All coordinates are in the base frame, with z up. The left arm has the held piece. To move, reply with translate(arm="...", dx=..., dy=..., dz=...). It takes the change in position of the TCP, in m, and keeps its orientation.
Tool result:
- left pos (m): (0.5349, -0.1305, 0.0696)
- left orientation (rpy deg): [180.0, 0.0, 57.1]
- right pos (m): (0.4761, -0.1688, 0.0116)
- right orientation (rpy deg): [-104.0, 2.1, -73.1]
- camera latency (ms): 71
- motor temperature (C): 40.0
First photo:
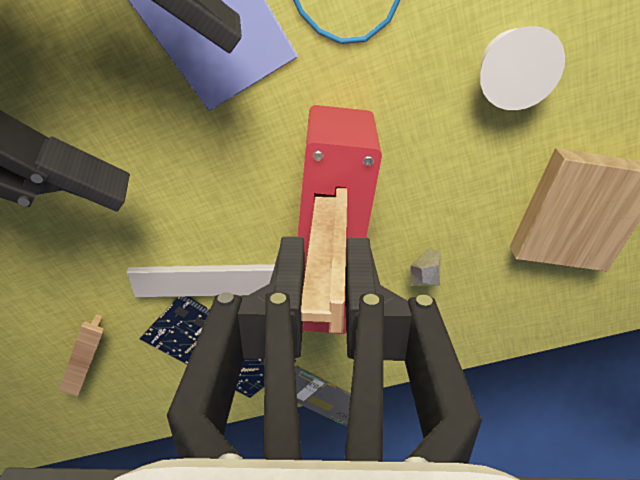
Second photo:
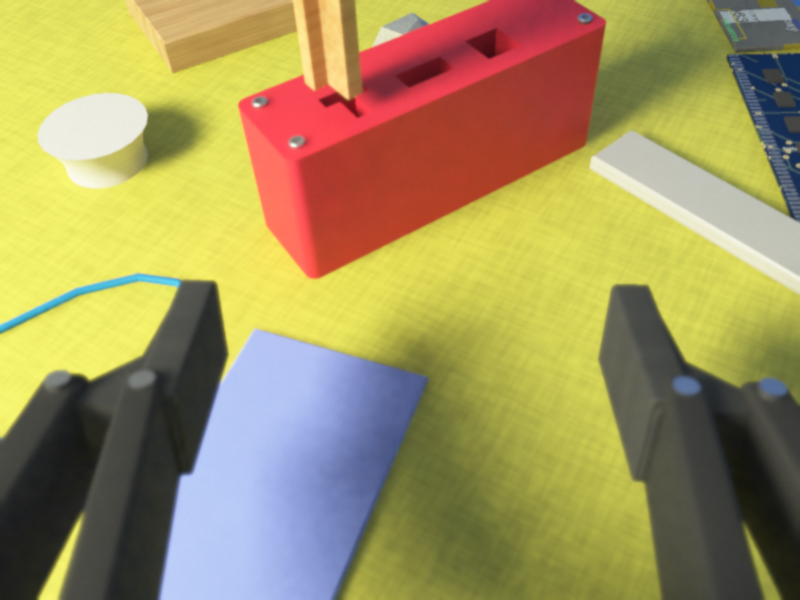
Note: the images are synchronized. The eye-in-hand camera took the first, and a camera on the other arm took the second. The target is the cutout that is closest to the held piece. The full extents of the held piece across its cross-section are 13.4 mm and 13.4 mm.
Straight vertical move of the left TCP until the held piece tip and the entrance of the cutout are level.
translate(arm="left", dx=0.0000, dy=0.0000, dz=-0.0058)
